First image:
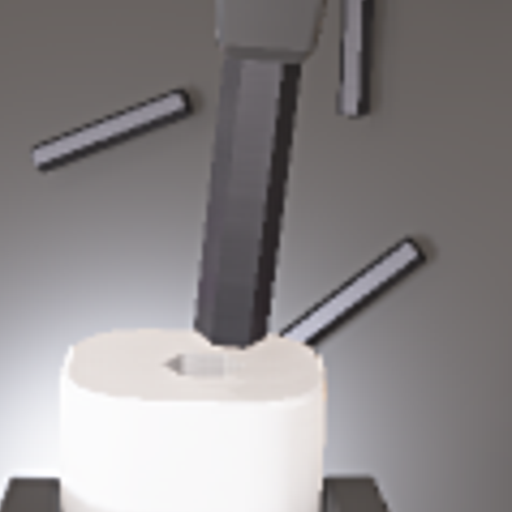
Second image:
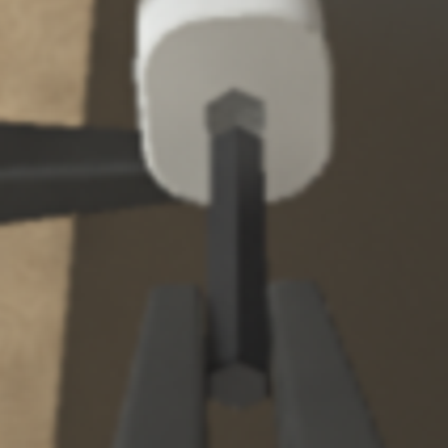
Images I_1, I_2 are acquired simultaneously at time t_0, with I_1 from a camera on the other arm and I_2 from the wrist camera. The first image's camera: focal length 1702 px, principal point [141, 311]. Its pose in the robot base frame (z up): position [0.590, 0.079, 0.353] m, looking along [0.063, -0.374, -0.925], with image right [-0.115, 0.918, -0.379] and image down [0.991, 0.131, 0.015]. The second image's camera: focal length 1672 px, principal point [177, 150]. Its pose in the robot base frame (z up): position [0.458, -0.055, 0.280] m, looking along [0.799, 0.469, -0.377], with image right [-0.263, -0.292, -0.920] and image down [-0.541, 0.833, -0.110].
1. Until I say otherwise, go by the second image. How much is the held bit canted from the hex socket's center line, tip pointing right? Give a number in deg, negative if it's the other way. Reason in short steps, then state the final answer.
Tip at [237, 148]
30 mm back along its center line: [237, 326]
If it were straight, that would be at [250, 305]
The difference has a component of 15.5 px left
At about 10.65 px/mm, that's 15.5 / 10.65 = 1.5 mm
Its rear end leans asin(1.5 / 30) = 3° that way, so its tip points right
=> +3
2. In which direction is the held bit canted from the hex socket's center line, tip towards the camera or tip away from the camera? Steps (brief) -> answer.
Tip at [237, 148]
30 mm back along its center line: [237, 326]
If it were straight, that would be at [250, 305]
The difference has a component of 20.9 px away from the camera
At about 8.65 px/mm, that's 20.9 / 8.65 = 2.4 mm
Its rear end leans asin(2.4 / 30) = 5° that way, so its tip points towards the camera
=> Towards
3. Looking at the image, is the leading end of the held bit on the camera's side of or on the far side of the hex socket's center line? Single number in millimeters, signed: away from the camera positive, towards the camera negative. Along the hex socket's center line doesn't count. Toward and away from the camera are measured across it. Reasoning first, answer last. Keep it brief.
The second image: tip at [237, 148], hex socket at [235, 117]
The first image: tip at [229, 337], hex socket at [203, 364]
Let g be the gap along the axis, d the offset away from the second image's camera, and s the offset to the right in the second image
s ≈ -0.1 mm
In the second image it looks 3.4 mm out along the axis: 0.48 g + 0.88 d = 3.4
In the first image it looks 2.6 mm out along the axis: 0.94 g + 0.01 d + 0.33 s = 2.6
Solving: g = 2.8 mm, d = 2.3 mm
=> +2.3
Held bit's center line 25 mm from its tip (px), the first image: [261, 73]
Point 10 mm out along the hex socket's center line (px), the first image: [205, 261]
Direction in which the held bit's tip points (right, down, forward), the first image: [-0.09, 0.93, 0.35]
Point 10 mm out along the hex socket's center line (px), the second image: [239, 162]
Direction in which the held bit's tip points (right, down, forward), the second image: [0.03, -0.57, 0.82]
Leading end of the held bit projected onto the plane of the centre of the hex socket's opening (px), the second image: [236, 136]
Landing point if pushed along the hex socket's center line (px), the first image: [229, 365]
